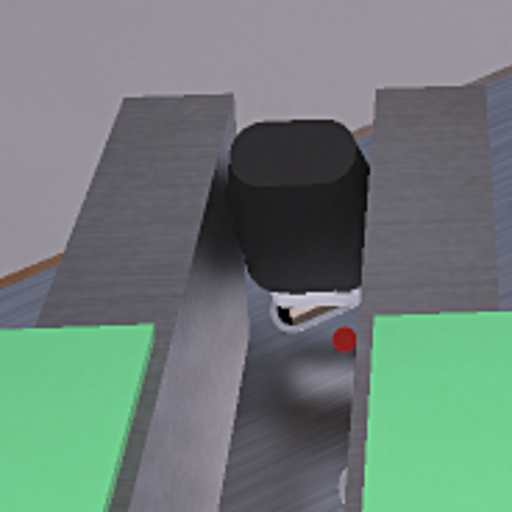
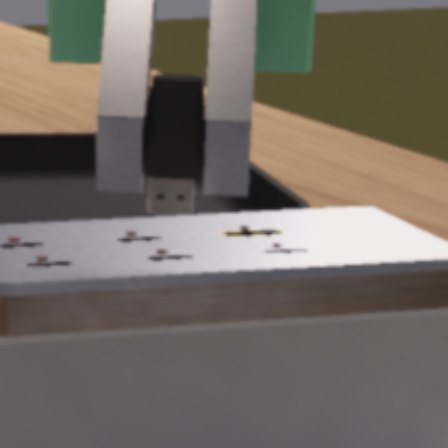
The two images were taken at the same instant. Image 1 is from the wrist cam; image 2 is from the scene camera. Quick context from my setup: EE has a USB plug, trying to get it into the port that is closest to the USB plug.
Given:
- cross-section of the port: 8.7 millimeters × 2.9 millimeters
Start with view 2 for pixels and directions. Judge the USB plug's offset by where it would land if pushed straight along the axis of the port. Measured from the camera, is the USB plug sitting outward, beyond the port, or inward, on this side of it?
Outward

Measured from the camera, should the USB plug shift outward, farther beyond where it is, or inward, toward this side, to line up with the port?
Inward

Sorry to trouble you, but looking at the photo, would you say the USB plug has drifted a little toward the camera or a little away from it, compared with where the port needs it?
away
